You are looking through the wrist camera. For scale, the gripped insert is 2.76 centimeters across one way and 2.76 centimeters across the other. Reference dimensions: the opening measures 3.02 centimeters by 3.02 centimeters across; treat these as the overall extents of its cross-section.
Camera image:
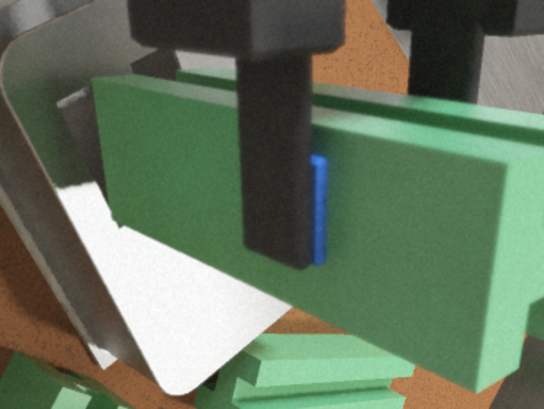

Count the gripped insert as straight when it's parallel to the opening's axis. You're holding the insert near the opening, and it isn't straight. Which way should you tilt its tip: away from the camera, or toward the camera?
toward
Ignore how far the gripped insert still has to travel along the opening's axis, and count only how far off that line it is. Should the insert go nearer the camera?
No
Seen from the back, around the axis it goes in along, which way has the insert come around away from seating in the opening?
Clockwise
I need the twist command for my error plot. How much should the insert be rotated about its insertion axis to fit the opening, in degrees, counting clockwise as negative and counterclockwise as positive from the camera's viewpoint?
19°
